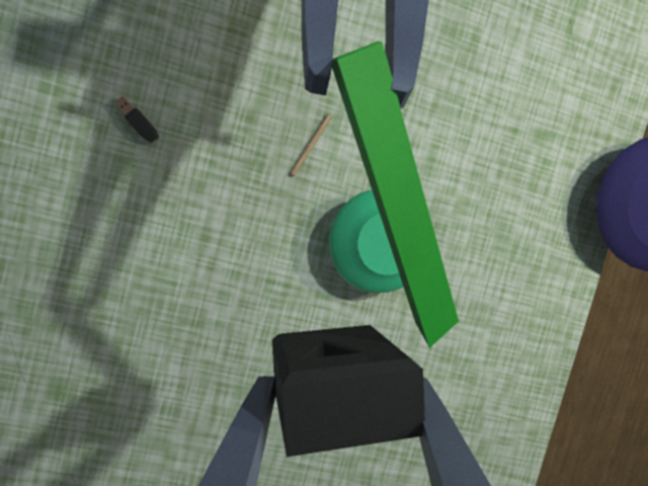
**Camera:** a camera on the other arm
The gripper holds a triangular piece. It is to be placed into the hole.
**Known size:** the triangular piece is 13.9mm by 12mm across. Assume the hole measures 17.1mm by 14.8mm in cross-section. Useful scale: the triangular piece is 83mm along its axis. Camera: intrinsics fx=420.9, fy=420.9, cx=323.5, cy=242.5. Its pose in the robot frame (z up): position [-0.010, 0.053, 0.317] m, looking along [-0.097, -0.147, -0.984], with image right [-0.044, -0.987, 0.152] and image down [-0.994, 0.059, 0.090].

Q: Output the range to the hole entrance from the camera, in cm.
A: 13.1 cm
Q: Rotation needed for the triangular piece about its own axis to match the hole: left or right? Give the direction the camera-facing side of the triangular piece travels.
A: Left
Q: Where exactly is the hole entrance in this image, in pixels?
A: (329,350)
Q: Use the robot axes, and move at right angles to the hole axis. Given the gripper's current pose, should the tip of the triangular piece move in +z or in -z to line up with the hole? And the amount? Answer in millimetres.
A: -z, 2.7 mm
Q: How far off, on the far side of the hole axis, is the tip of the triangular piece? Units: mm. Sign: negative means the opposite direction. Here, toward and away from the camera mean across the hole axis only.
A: +6.3
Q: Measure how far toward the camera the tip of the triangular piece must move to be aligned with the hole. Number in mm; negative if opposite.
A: +6.3
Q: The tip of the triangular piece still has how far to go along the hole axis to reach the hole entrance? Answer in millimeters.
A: 3.4 mm
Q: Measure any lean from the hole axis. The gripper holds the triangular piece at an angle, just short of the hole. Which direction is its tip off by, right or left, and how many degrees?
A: Right, 15 degrees
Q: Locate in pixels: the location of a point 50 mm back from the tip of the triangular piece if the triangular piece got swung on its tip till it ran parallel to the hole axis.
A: (428,166)
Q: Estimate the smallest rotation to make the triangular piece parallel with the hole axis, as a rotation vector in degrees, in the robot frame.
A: [-1, 17, -20]
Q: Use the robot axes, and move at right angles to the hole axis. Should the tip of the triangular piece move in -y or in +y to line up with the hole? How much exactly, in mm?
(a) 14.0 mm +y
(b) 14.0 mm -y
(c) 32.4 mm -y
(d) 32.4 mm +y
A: d
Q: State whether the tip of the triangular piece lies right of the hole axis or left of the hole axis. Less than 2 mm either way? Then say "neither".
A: Right
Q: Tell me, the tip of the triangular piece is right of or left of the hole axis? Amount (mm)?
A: Right, 31.9 mm
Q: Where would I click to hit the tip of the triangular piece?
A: (434,331)
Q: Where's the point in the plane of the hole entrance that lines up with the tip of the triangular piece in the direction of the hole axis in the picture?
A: (435,342)
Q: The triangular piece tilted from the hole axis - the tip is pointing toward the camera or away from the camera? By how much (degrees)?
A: Away, 22°
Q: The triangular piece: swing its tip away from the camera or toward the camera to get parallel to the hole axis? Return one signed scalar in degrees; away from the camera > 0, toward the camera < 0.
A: -22
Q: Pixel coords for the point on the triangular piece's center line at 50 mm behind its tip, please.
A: (388,182)
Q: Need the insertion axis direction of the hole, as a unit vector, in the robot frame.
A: [-1.00, 0.00, 0.04]
